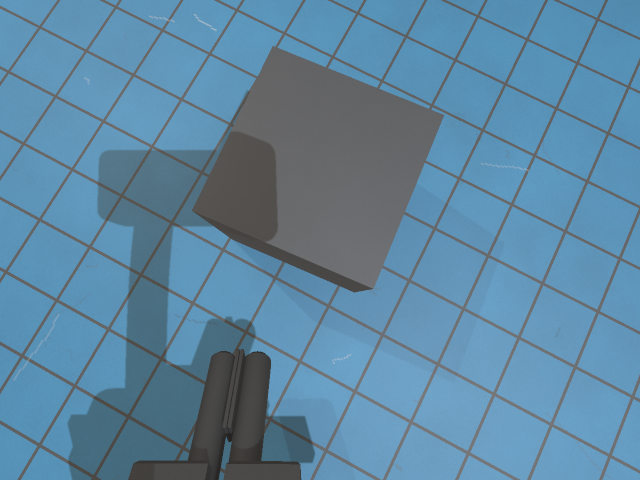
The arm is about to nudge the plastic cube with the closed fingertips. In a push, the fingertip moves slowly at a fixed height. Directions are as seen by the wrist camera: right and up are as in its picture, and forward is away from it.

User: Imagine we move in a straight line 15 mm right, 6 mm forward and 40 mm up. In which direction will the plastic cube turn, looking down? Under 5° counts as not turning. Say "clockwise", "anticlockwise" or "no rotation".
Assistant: no rotation

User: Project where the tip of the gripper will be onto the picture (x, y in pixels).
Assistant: [289, 235]

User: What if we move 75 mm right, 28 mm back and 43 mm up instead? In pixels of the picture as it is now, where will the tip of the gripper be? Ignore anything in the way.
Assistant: [513, 223]

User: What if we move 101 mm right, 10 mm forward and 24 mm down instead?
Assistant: [533, 416]

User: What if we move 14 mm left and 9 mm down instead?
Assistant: [200, 385]

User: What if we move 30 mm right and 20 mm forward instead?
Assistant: [332, 341]

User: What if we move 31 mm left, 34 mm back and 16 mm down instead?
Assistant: [86, 467]
